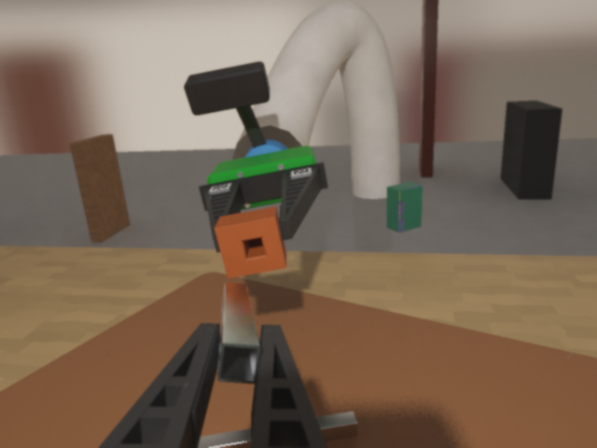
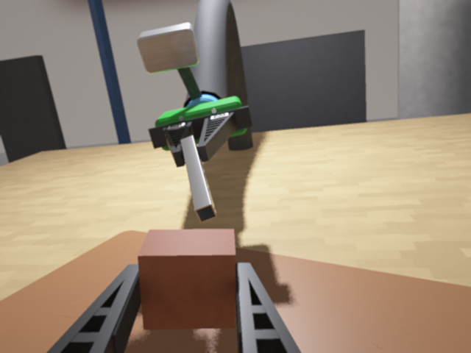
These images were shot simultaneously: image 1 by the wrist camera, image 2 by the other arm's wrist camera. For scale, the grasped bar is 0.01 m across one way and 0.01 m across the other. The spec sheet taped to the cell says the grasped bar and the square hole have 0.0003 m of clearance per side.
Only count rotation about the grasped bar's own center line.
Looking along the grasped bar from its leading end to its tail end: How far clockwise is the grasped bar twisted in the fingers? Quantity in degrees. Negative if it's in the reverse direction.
-5
